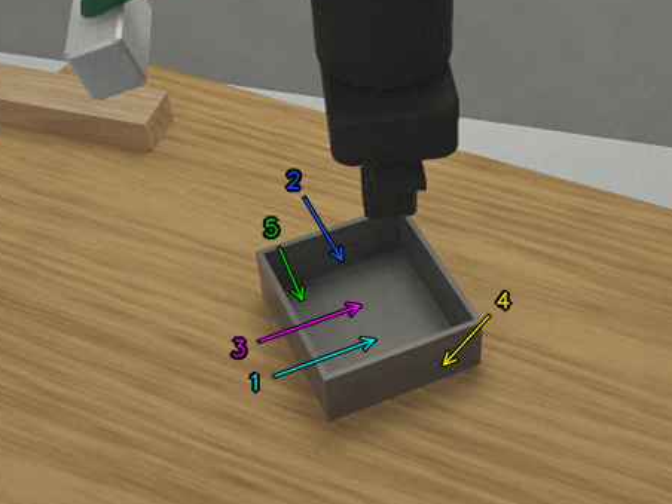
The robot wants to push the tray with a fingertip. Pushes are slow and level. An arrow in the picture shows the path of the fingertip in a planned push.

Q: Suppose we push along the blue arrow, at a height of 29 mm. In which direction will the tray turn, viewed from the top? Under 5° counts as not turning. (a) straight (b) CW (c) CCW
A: a
